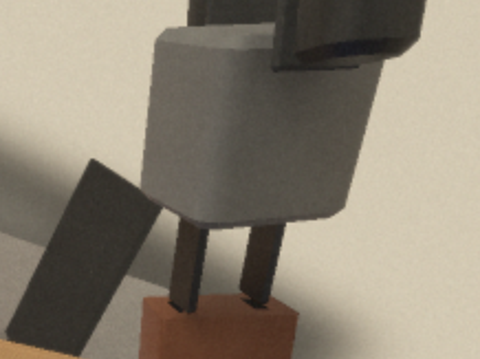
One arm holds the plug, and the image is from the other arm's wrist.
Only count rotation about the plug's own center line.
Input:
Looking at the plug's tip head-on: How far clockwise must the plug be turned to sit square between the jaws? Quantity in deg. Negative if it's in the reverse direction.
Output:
-13
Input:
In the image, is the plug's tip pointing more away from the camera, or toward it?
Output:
away
